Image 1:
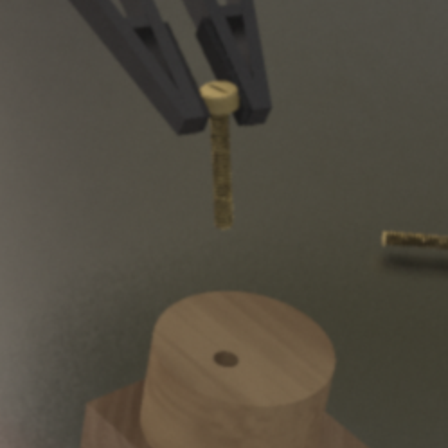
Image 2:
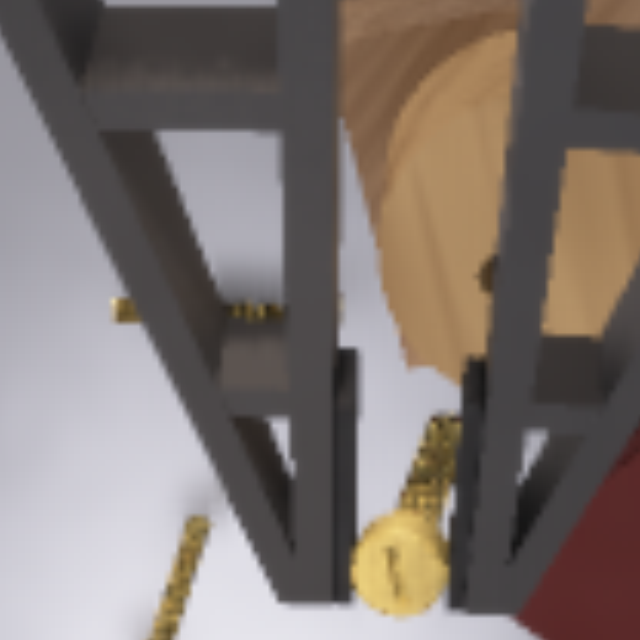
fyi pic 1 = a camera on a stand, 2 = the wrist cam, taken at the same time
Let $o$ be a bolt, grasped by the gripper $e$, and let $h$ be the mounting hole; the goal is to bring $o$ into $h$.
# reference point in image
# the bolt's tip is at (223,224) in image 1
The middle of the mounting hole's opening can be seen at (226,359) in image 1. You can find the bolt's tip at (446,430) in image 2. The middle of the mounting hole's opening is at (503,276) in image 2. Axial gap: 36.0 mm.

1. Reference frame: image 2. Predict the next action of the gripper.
Swing the bolt's rear end 6 deg right and 9 deg to the far side, pivoting on its tip. Move the bolt 6 mm right and 1 mm to the far side. Then guide it straight in.
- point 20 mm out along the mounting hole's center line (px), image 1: (240,285)
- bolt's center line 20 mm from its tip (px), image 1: (220,138)
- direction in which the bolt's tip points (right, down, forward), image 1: [0.08, 0.87, 0.49]
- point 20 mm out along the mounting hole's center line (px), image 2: (506,361)
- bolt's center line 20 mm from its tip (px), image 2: (417,517)
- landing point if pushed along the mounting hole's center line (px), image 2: (449,266)
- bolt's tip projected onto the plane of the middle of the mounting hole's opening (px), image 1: (199,361)
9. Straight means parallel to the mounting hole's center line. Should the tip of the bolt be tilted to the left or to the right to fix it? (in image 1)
The tip should be tilted to the left.
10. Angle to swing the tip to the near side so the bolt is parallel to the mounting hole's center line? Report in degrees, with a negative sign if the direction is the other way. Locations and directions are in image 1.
-4
